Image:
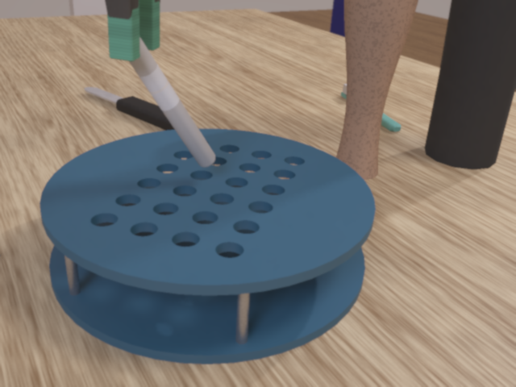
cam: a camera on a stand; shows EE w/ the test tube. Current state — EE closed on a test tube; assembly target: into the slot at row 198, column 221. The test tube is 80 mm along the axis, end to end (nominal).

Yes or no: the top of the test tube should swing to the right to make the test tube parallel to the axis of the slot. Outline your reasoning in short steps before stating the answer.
Bottom at [207, 160]
50 mm back along its center line: [159, 87]
If it were straight, that would be at [208, 64]
The difference has a component of 48.0 px to the left
At about 2.17 px/mm, that's 48.0 / 2.17 = 22.1 mm
Its top leans asin(22.1 / 50) = 26° that way, so its bottom points to the right
=> Yes

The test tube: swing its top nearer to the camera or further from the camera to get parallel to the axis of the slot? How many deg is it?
Further, 18 degrees

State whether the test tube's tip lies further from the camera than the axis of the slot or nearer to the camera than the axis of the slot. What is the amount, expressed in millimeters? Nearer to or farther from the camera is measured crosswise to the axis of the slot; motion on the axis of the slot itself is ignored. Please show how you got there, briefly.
Bottom at [207, 160], slot at [221, 198]
Gap along the axis ≈ 12.8 mm
Pushed straight in, it lands at [207, 183]
Its miss has a component of 15.3 px further from the camera
Scale that way ≈ 0.89 px/mm
Offset = 15.3 / 0.89 = 17.2 mm
=> Further, 17.2 mm
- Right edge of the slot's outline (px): [234, 199]
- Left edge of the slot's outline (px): [209, 198]
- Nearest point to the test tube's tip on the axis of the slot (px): [222, 175]
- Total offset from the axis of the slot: 18.7 mm
